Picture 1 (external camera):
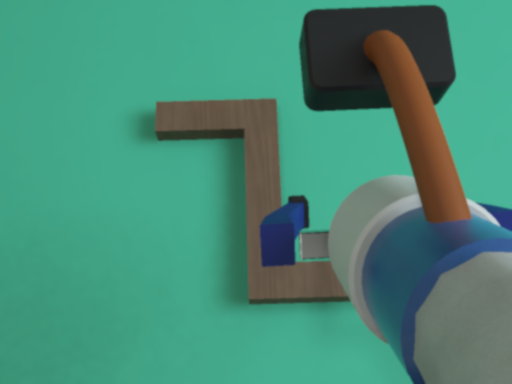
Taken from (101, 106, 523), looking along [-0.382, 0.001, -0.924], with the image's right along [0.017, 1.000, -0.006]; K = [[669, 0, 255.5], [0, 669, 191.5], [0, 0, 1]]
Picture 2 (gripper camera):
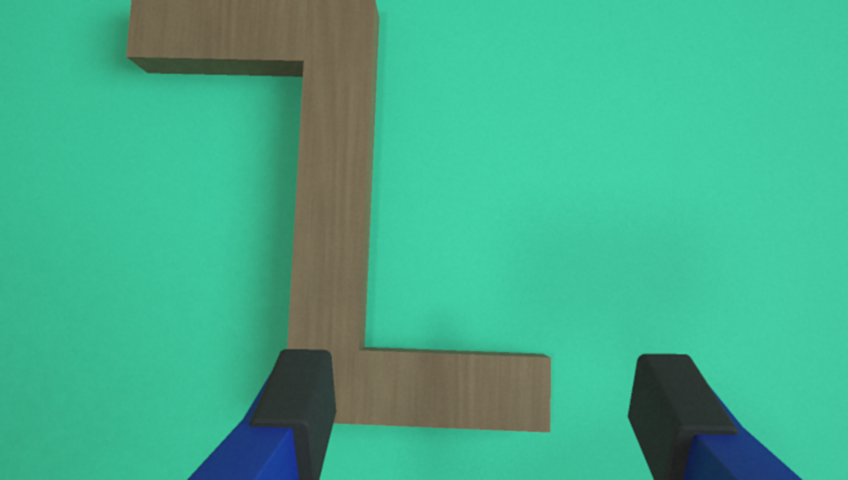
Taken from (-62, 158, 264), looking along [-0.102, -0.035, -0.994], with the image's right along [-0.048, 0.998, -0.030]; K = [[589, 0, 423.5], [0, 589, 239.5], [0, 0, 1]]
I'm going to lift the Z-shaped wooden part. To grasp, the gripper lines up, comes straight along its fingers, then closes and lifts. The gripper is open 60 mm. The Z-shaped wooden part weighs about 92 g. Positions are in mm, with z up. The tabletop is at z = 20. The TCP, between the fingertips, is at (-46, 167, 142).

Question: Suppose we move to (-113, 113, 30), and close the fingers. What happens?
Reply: It's held firmly, and lifts cleanly.
